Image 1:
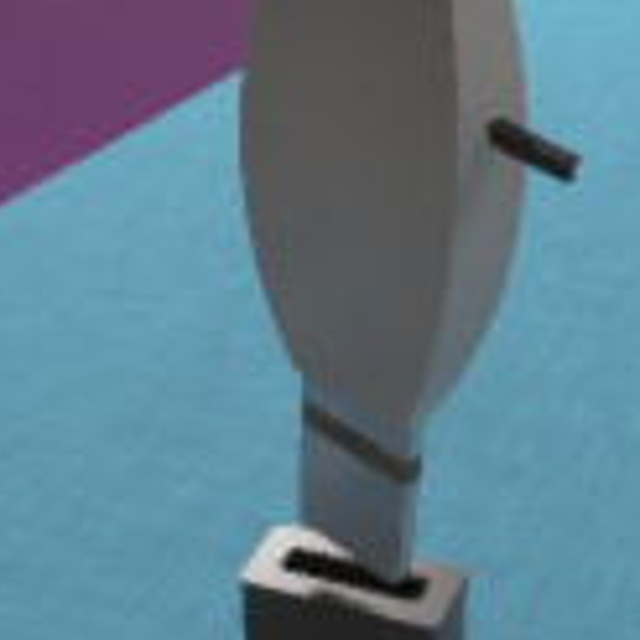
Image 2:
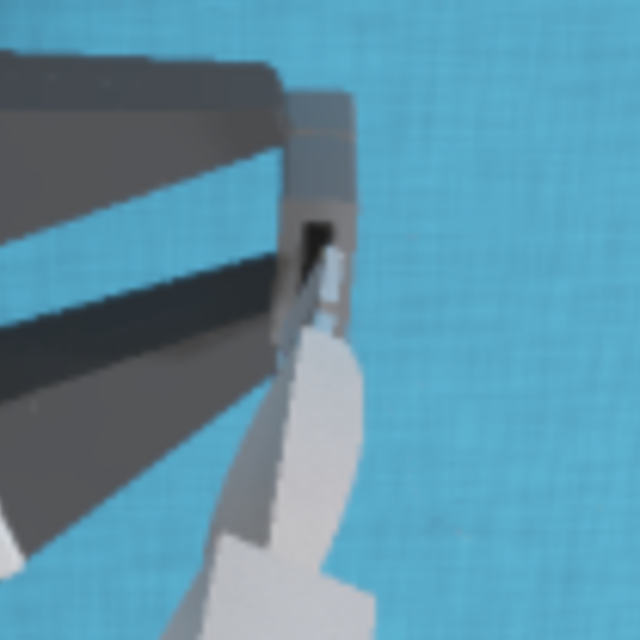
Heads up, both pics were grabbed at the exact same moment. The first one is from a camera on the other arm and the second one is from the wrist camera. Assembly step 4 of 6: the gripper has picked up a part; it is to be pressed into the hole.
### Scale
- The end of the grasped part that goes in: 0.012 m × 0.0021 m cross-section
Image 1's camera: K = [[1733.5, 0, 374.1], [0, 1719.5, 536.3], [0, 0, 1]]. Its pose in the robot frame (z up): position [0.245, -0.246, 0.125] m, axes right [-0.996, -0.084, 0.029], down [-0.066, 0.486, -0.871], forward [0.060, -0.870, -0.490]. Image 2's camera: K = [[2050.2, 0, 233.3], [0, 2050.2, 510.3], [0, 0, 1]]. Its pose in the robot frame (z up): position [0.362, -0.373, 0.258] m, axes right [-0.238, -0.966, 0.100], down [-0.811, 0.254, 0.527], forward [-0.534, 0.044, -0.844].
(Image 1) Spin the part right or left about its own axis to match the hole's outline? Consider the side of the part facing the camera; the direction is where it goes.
Right

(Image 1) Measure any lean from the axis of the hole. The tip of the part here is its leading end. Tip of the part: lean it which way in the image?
Right

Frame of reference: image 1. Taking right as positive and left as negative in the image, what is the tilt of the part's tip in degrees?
-3°

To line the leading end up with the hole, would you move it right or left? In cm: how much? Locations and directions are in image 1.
0.0 cm

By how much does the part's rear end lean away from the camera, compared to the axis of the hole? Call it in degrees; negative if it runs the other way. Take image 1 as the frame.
-6
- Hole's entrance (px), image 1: (354, 574)
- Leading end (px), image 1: (353, 547)
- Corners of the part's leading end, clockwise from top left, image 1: (299, 521), (315, 510), (408, 573), (393, 585)
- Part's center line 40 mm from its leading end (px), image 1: (379, 147)
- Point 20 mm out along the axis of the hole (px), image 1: (352, 384)
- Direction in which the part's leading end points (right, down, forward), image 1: [-0.05, 0.73, 0.68]
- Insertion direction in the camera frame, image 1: [0.00, 0.80, 0.60]
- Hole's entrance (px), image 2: (314, 275)
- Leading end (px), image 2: (313, 287)
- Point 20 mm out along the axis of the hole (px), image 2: (313, 359)
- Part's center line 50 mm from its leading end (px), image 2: (269, 564)
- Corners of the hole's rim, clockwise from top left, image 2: (306, 224), (330, 225), (322, 324), (298, 323)
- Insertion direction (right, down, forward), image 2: [0.04, -0.54, 0.84]
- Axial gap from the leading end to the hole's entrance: 0.3 cm
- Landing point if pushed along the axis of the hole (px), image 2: (313, 275)
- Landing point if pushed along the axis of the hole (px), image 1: (353, 574)
